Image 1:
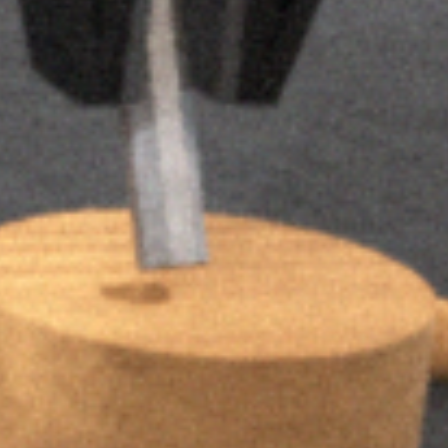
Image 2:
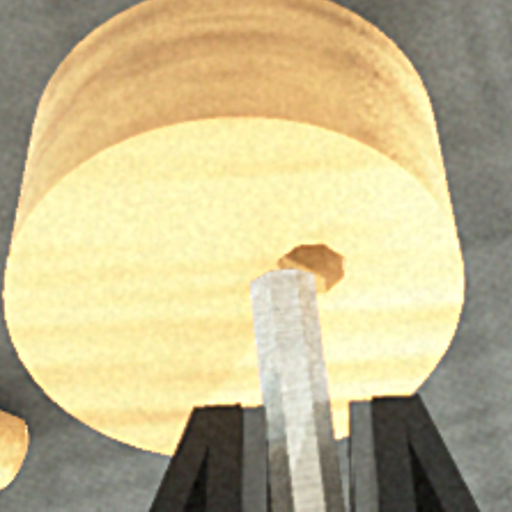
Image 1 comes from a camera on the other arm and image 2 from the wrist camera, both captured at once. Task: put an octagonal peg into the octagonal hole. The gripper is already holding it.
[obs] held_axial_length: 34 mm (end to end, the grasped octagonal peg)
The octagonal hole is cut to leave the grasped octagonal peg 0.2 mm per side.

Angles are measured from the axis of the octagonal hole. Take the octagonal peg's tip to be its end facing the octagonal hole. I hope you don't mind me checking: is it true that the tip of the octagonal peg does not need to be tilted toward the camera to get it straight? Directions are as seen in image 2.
Yes
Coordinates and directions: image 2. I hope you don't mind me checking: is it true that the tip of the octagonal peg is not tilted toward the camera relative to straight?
No
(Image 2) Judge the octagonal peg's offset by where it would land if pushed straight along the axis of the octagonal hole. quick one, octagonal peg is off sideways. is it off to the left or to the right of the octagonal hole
to the left
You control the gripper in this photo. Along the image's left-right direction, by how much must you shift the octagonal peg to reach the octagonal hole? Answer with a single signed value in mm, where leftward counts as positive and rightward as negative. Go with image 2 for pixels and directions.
-3.2 mm
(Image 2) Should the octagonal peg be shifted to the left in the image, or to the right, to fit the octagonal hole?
It should be shifted to the right.
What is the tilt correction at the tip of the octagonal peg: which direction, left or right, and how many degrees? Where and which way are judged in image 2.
Right, 4°
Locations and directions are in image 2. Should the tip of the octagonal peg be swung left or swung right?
It should be swung right.
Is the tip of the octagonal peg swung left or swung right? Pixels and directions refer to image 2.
It's swung left.
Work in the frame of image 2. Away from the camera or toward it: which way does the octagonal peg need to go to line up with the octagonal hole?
away
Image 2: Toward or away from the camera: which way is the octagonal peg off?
Toward the camera
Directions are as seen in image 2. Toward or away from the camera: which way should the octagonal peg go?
Away from the camera
